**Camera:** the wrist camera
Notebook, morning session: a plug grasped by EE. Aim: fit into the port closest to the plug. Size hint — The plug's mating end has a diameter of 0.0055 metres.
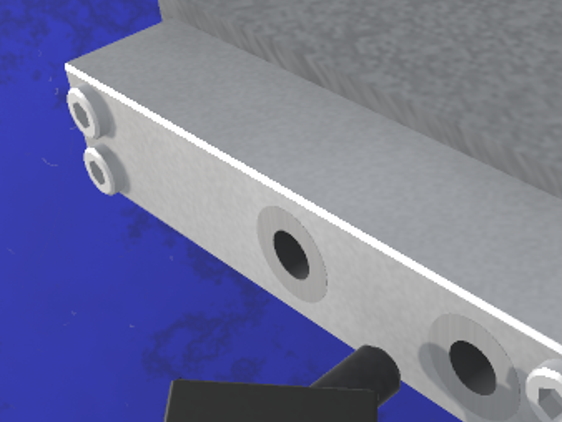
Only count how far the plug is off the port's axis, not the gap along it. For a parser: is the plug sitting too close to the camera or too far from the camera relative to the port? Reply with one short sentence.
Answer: It is too far from the camera.
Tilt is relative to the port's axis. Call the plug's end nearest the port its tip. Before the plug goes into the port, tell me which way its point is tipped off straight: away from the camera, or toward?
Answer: Toward
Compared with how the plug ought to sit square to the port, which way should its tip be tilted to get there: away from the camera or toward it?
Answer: Away from the camera
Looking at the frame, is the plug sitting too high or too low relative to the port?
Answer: Too high
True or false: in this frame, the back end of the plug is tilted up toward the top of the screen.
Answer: False
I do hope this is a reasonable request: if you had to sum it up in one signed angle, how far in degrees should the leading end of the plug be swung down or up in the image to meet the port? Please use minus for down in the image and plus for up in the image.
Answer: -3°
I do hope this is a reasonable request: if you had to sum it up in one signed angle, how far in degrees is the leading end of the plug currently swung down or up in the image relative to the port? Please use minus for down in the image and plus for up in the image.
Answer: +3°
